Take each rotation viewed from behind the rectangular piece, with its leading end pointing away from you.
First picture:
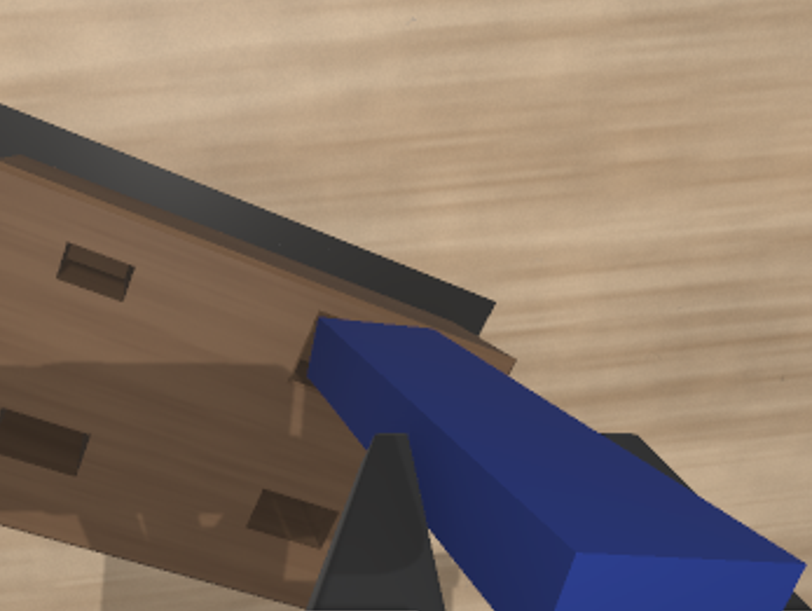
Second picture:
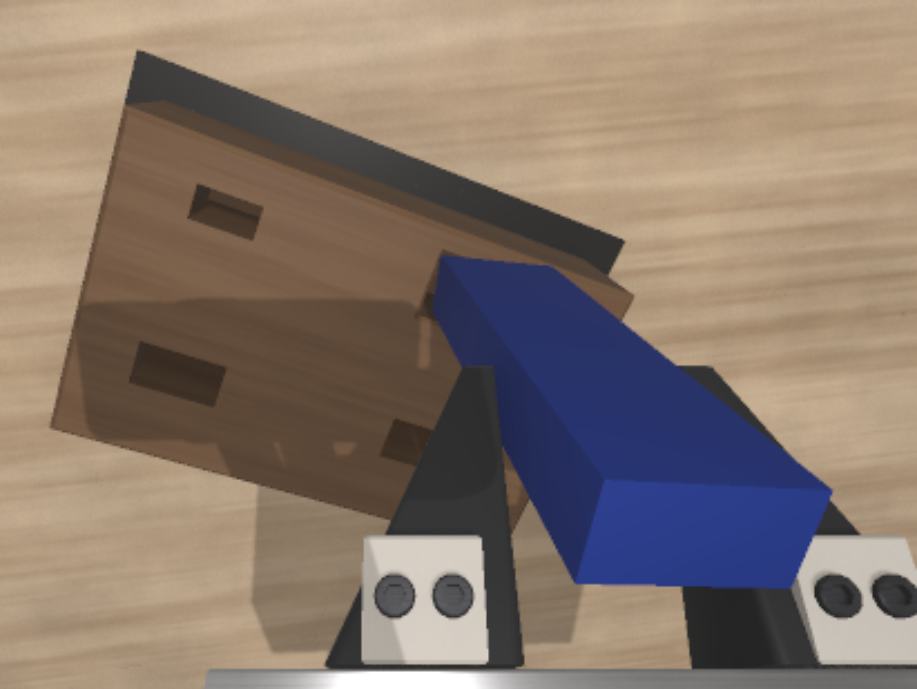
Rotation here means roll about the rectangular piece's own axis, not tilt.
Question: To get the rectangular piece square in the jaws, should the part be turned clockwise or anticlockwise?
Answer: anticlockwise

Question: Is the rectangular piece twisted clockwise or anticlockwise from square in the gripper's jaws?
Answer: clockwise
